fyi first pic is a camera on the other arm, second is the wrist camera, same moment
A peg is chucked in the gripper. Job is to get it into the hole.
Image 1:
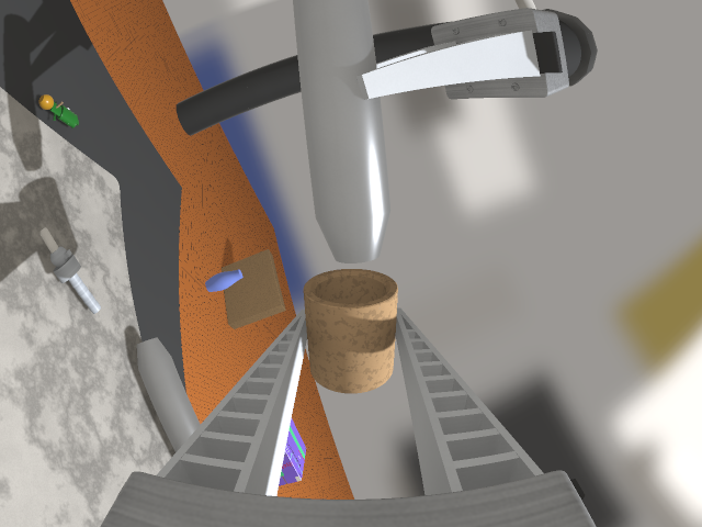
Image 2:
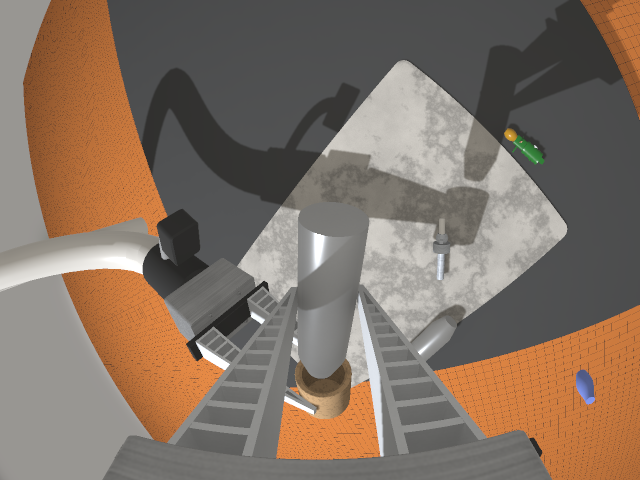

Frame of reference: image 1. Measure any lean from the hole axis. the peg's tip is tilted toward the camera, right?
yes
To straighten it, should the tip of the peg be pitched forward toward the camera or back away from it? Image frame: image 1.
The tip should be pitched back away from the camera.
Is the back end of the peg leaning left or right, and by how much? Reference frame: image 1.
Left, 5°
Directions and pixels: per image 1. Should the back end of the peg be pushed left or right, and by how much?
Right, 5°
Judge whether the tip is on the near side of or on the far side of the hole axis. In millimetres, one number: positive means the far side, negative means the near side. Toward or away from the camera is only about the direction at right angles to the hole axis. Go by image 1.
0.8
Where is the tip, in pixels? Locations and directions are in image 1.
[357, 256]
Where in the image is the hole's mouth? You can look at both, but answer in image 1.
[350, 285]
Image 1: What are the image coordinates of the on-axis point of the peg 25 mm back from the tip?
[351, 196]
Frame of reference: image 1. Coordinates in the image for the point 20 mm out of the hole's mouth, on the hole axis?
[350, 240]
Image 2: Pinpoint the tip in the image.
[320, 366]
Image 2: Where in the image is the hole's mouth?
[323, 372]
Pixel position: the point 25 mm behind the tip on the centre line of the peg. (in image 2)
[322, 345]
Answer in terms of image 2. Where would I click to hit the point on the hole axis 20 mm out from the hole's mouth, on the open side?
[322, 357]
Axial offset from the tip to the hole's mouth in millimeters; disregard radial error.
13.0 mm
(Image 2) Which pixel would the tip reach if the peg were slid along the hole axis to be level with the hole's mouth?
[321, 375]
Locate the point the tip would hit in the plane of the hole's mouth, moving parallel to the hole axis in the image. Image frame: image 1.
[357, 284]
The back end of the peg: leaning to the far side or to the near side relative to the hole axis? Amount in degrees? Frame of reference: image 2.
2° to the far side
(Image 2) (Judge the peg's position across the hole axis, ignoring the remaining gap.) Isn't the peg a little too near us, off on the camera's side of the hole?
Yes
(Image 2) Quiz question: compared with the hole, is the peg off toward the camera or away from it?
Toward it
